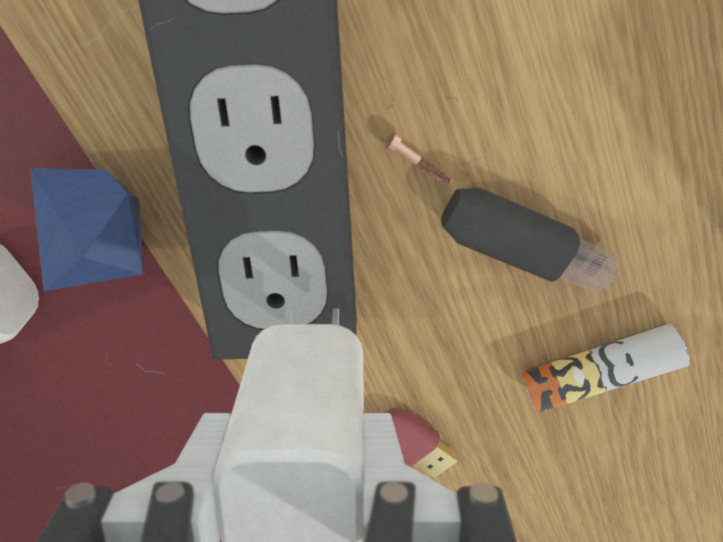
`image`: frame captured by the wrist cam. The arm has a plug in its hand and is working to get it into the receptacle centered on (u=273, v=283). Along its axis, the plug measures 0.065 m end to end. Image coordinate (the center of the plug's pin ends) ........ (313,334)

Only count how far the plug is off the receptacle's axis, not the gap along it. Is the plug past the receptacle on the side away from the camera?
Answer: Yes

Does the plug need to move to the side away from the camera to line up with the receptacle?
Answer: No

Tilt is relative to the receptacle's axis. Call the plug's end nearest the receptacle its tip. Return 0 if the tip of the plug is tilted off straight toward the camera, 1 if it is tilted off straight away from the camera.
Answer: 1

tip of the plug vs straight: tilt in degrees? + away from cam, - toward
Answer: +6°

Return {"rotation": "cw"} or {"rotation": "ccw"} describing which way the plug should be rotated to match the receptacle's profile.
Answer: {"rotation": "ccw"}

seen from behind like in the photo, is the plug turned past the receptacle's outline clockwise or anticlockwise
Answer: clockwise

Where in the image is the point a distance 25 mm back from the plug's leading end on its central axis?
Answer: (306,387)

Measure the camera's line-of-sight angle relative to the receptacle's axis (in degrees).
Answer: 32

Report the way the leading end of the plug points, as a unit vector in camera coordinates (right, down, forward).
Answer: [0.00, -0.42, 0.91]

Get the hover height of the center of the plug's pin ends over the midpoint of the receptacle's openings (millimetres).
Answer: 7

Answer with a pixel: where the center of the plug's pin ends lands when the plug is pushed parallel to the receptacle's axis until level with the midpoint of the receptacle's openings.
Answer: (315,319)
